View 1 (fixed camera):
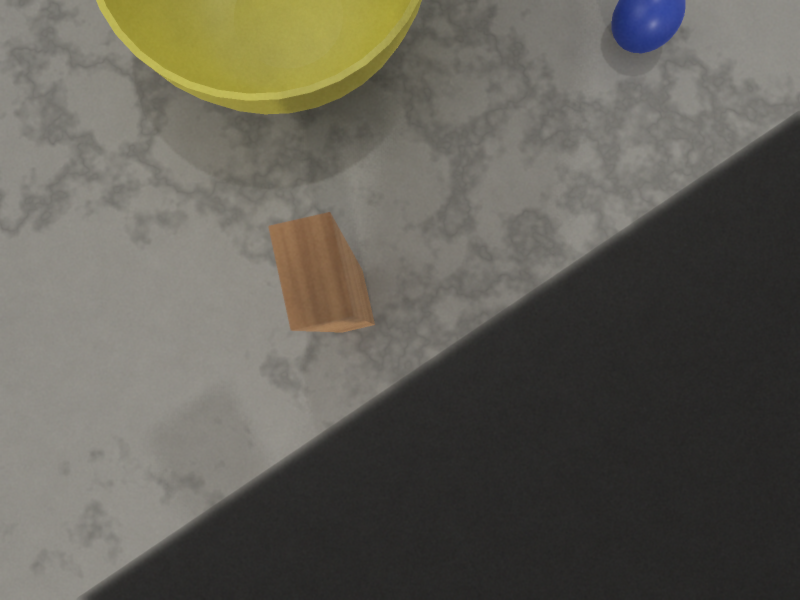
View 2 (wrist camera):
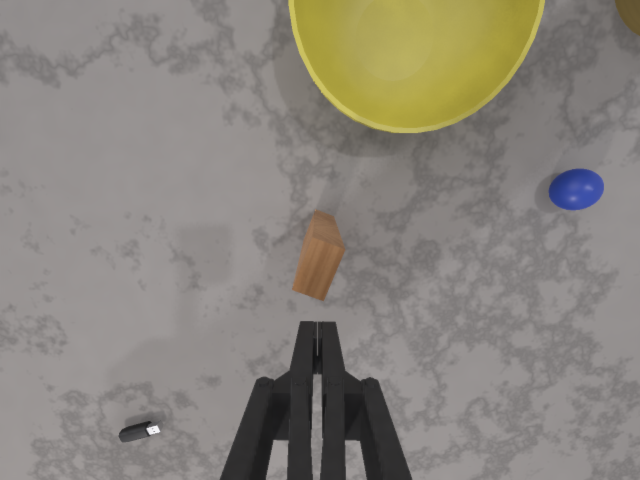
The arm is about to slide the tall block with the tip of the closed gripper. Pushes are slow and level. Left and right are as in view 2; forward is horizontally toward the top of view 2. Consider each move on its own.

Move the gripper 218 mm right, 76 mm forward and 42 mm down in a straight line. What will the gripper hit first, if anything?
Nothing

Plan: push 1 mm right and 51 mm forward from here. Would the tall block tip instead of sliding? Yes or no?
Yes

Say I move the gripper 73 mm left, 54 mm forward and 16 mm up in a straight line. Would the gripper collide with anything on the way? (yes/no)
no
